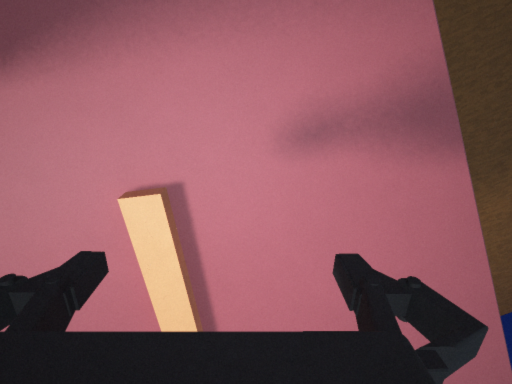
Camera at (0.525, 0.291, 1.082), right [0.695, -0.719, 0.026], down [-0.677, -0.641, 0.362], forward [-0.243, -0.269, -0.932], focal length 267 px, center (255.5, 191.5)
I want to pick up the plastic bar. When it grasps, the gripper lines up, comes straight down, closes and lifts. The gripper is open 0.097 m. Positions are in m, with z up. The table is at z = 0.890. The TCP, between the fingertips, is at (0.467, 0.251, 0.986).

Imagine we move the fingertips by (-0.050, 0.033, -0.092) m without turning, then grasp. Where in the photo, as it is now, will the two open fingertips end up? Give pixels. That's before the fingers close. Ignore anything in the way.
(92, 203) and (221, 205)

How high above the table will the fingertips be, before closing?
0.005 m

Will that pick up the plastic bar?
Yes.

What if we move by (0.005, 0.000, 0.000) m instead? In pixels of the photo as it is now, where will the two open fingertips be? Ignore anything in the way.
(113, 253) and (343, 255)

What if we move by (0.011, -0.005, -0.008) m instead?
(139, 242) and (353, 244)
